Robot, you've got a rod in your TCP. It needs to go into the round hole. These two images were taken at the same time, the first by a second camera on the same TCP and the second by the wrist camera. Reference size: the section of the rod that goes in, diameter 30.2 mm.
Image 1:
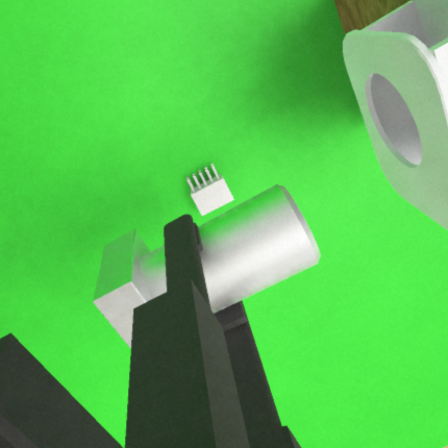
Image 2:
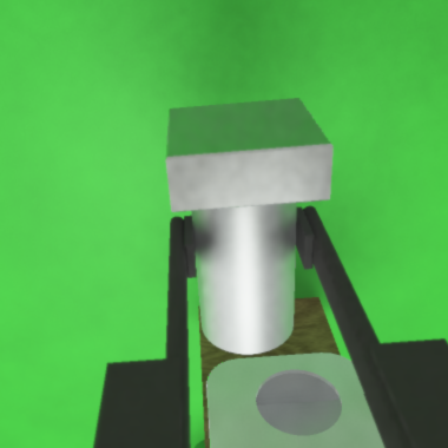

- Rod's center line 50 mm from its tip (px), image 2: [242, 190]
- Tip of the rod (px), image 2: [247, 326]
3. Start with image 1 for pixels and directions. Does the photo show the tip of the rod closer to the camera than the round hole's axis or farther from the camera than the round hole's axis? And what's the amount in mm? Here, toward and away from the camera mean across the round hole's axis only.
Farther, 9.7 mm
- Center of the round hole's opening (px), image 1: [391, 121]
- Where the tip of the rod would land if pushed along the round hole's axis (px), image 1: [403, 169]
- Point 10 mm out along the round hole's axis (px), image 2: [299, 380]
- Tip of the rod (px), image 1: [301, 221]
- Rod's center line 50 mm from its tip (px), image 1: [173, 286]
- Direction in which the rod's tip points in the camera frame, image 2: [0.08, 0.86, 0.51]
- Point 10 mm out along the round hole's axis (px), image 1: [359, 139]
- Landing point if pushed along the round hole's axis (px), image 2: [249, 399]
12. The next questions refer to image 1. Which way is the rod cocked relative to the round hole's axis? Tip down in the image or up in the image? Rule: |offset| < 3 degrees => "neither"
neither
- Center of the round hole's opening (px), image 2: [298, 400]
